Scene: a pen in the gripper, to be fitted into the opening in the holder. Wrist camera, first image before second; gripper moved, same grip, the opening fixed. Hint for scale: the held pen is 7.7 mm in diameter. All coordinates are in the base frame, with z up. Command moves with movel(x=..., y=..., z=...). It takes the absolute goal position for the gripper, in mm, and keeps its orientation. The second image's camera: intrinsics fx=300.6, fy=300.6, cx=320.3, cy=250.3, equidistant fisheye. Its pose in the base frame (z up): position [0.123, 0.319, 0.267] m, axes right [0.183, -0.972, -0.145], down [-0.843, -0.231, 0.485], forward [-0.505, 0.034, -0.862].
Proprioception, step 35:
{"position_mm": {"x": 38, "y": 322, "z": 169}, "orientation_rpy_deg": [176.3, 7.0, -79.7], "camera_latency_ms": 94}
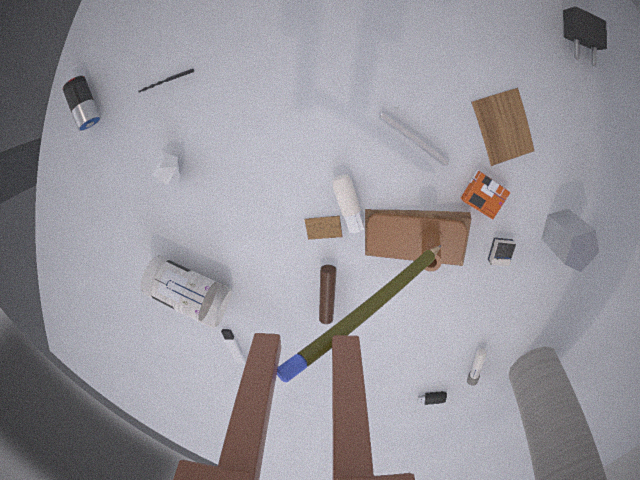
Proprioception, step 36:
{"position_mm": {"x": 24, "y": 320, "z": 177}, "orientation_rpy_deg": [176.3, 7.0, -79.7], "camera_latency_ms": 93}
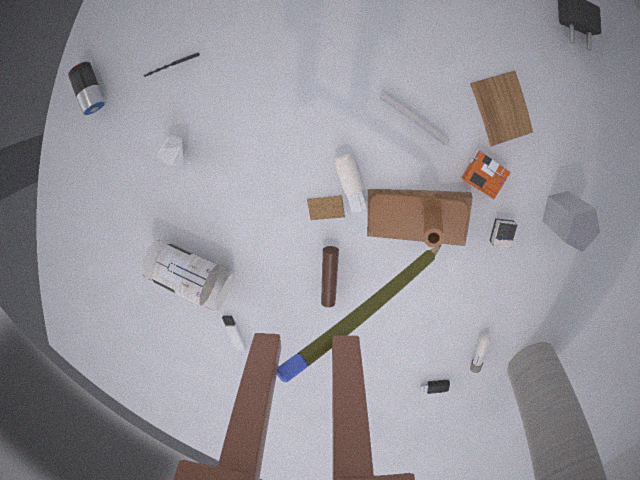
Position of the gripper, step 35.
{"x": 38, "y": 322, "z": 169}
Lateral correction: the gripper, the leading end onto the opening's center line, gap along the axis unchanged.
movel(x=22, y=324, z=176)
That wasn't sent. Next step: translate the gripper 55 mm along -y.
movel(x=24, y=265, z=177)
